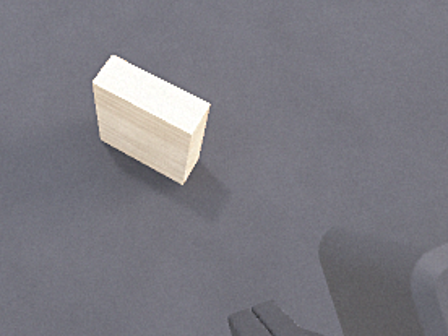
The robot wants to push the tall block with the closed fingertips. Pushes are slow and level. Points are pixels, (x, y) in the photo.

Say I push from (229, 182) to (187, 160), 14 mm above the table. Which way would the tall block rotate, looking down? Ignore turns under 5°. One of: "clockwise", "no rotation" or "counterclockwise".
no rotation
